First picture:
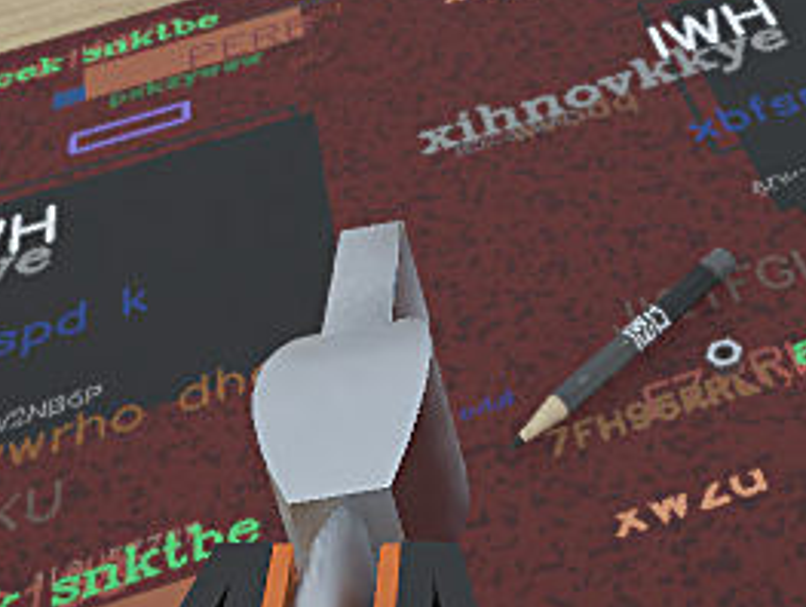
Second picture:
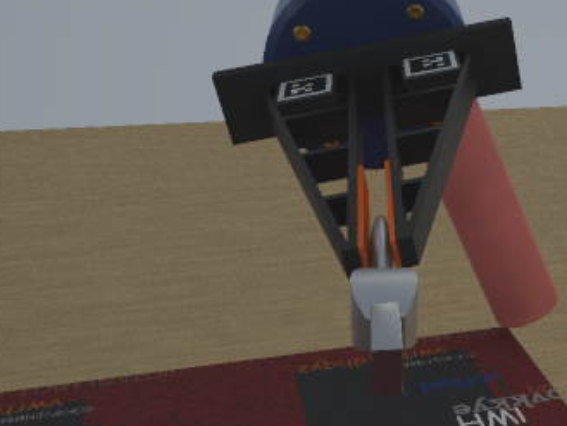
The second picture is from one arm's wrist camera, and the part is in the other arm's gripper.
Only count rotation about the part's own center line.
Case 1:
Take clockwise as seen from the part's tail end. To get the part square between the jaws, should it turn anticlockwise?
No
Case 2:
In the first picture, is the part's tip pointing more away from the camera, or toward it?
Away
